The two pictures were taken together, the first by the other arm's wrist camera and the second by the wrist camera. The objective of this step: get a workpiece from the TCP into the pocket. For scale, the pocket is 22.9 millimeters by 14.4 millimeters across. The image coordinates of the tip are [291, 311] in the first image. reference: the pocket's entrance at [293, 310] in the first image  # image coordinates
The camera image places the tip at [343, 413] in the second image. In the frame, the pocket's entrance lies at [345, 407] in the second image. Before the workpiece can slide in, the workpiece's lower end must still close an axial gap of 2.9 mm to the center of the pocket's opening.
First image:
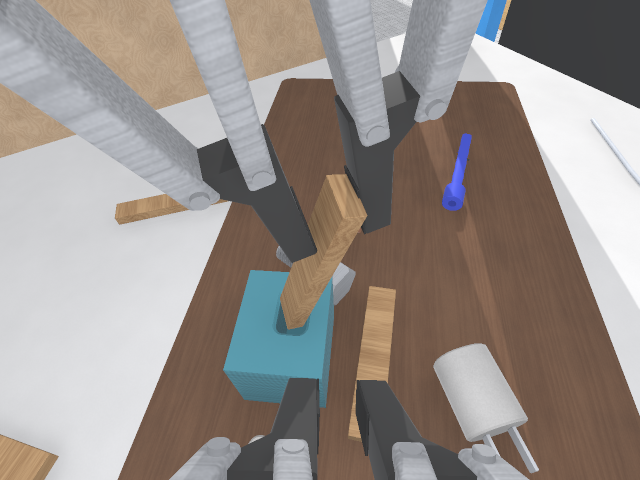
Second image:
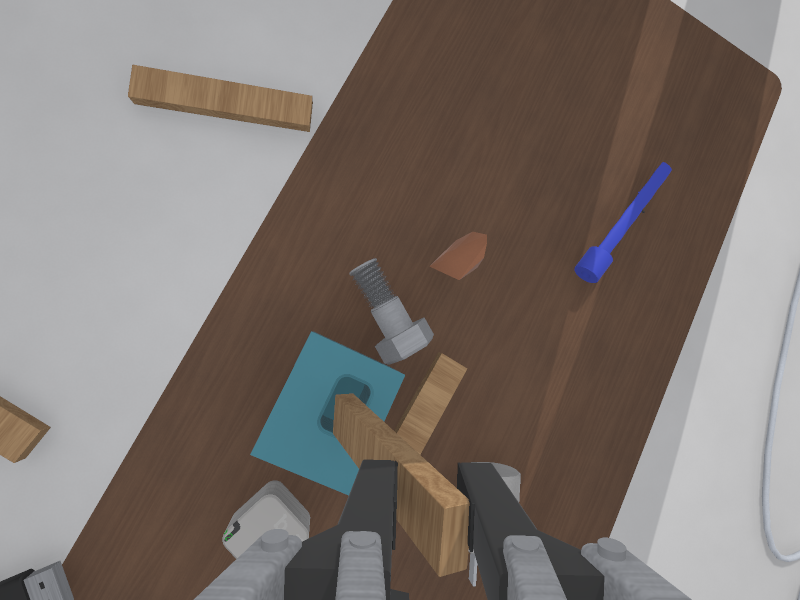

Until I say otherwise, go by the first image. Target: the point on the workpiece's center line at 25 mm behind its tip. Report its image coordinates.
[302, 287]

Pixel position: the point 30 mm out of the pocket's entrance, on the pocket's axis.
[285, 275]

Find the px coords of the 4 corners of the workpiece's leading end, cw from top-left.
[279, 297], [294, 295], [303, 326], [287, 329]

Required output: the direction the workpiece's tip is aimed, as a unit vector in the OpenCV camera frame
[-0.25, 0.56, 0.79]

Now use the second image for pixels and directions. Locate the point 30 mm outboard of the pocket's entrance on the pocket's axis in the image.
[350, 422]

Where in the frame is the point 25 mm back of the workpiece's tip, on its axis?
[365, 437]

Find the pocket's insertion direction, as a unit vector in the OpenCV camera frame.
[-0.19, 0.08, 0.98]

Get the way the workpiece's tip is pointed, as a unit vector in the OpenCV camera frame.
[-0.44, -0.10, 0.89]

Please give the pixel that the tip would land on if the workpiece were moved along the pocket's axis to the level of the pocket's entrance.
[343, 412]

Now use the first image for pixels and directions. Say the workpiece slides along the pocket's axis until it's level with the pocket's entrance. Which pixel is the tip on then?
[292, 314]

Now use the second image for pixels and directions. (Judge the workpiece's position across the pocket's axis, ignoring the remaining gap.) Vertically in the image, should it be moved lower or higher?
Higher

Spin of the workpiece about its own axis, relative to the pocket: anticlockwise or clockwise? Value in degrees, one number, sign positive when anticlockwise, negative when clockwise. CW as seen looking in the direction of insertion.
24

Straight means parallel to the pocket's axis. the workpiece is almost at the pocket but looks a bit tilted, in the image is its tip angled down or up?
its tip is angled up.

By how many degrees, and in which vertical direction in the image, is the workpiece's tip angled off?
10° up
